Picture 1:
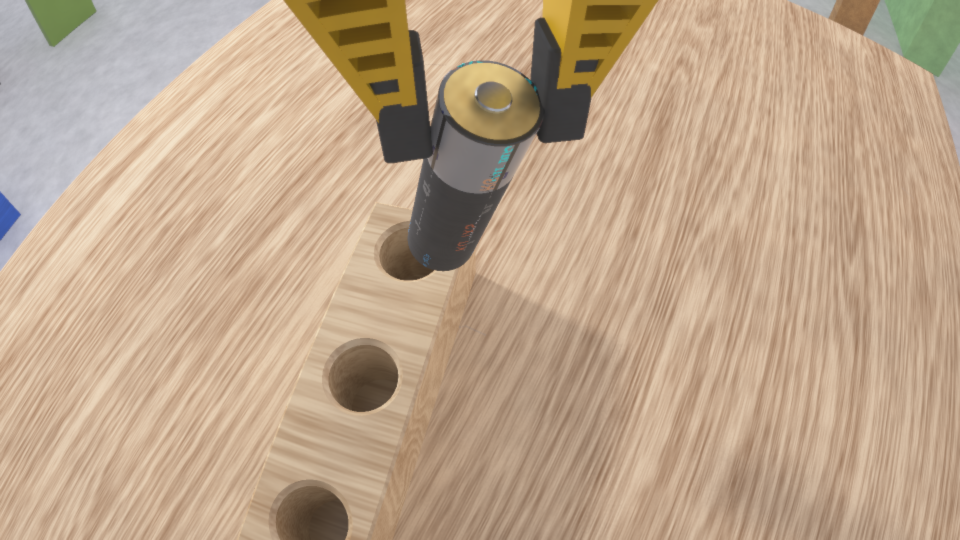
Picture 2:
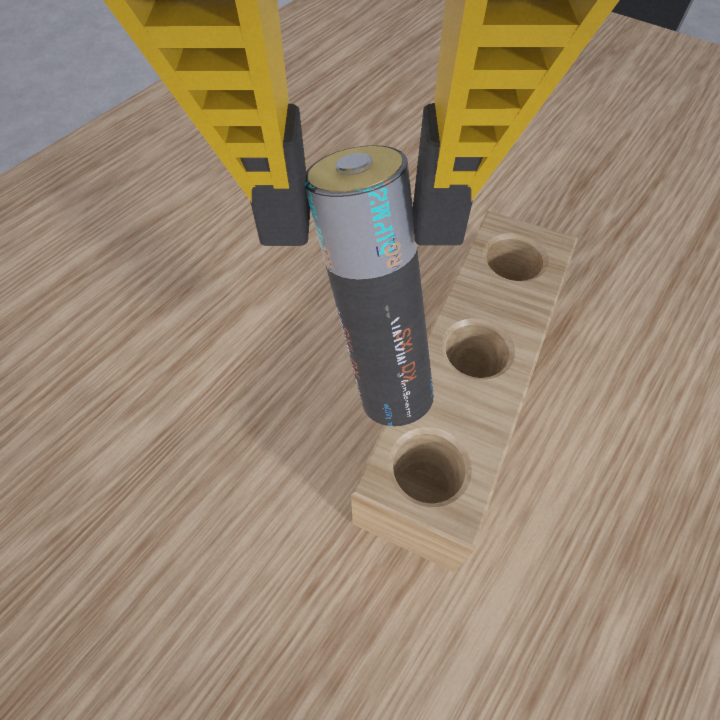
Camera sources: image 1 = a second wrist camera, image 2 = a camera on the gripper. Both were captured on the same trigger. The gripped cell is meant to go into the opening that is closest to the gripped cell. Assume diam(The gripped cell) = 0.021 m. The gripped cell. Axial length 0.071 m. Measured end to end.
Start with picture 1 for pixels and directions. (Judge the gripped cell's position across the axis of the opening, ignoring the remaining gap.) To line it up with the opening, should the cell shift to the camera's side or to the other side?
the other side
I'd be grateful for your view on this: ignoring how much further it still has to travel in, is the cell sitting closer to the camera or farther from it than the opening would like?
closer
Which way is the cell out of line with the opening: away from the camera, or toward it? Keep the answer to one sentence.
It is out of line toward the camera.
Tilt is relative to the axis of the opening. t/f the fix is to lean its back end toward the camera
false
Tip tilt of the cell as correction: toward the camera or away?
As correction, the tip should be tilted 13.7° toward the camera.
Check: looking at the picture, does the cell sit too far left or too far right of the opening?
Too far right
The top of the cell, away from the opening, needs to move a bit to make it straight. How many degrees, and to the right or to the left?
9.6° to the left
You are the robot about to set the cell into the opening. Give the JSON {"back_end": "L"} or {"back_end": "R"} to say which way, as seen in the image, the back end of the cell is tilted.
{"back_end": "R"}
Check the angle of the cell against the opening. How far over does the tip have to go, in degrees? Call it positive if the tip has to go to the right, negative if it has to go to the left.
+9.6°
